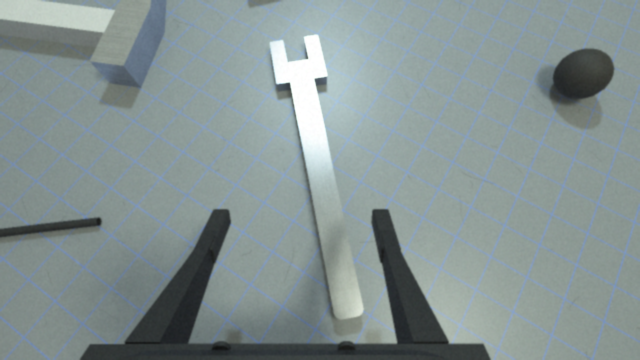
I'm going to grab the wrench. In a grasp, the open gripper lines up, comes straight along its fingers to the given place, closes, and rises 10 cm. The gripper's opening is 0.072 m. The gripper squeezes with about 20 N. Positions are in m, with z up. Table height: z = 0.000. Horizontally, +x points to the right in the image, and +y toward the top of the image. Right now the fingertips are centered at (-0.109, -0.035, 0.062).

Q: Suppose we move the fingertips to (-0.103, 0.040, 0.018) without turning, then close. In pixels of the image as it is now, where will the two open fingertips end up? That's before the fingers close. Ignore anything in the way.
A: (264, 129) and (365, 128)

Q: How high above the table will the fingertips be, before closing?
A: 0.018 m

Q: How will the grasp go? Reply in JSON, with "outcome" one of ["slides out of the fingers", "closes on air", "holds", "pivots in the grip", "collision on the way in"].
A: {"outcome": "closes on air"}
